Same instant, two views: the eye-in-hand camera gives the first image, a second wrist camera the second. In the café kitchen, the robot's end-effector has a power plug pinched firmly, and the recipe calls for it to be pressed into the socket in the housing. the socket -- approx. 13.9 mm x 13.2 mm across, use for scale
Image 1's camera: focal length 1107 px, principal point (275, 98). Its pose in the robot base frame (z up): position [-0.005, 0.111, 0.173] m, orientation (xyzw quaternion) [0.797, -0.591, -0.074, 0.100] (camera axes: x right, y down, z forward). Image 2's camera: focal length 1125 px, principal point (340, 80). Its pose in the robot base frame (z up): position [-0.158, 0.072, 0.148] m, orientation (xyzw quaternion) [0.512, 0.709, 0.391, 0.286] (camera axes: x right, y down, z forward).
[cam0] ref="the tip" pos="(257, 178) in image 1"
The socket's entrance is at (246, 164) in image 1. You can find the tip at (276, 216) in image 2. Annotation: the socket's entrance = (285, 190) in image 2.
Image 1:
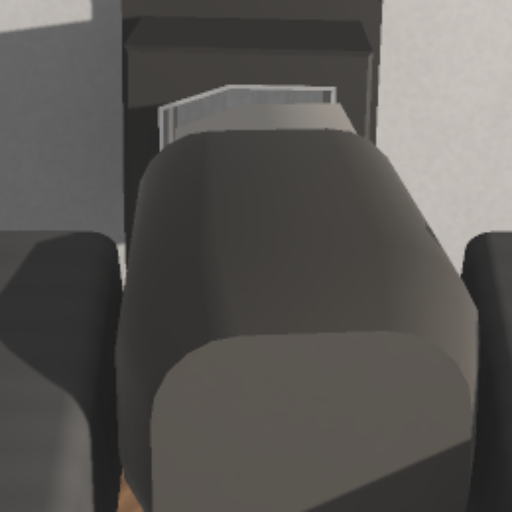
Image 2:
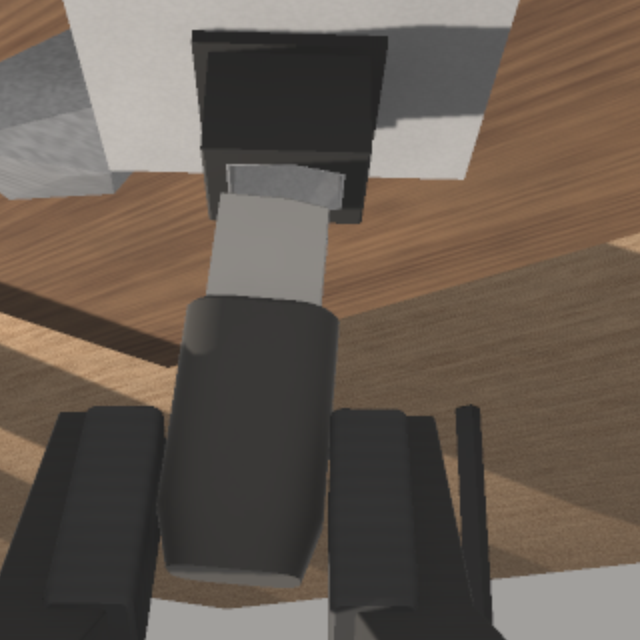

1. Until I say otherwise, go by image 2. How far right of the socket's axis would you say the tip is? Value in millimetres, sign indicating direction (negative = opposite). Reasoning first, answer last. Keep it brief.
Tip at (276, 216), socket at (285, 190)
Gap along the axis ≈ 3.7 mm
Pushed straight in, it lands at (277, 190)
Its miss has a component of 8.3 px left
Scale that way ≈ 7.87 px/mm
Offset = 8.3 / 7.87 = 1.1 mm
Final answer: -1.1
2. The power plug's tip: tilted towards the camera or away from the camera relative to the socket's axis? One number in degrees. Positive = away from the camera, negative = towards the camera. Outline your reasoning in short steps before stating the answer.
If it were straight, the power plug would be seen about 65° from end-on
It's seen about 66° from end-on
Its rear end leans 66 - 65 = 1° away from the camera, so its tip points towards the camera
Final answer: -1
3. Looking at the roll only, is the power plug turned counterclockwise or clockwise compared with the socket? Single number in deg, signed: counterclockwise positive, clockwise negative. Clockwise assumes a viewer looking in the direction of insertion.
1
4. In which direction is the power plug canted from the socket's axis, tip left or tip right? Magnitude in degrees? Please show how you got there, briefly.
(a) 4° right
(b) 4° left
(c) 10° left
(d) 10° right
Tip at (276, 216)
30 mm back along its center line: (247, 462)
If it were straight, that would be at (266, 462)
The difference has a component of 19.6 px left
At about 8.98 px/mm, that's 19.6 / 8.98 = 2.2 mm
Its rear end leans asin(2.2 / 30) = 4° that way, so its tip points right
Final answer: a
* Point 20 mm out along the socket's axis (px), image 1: (238, 256)
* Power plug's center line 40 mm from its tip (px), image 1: (308, 439)
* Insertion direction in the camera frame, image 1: [0.00, -0.25, 0.97]
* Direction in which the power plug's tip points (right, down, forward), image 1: [-0.07, -0.23, 0.97]
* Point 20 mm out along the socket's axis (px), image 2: (280, 343)
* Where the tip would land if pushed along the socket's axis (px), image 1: (258, 164)
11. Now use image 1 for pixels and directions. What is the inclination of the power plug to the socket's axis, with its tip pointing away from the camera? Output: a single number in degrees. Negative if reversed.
1
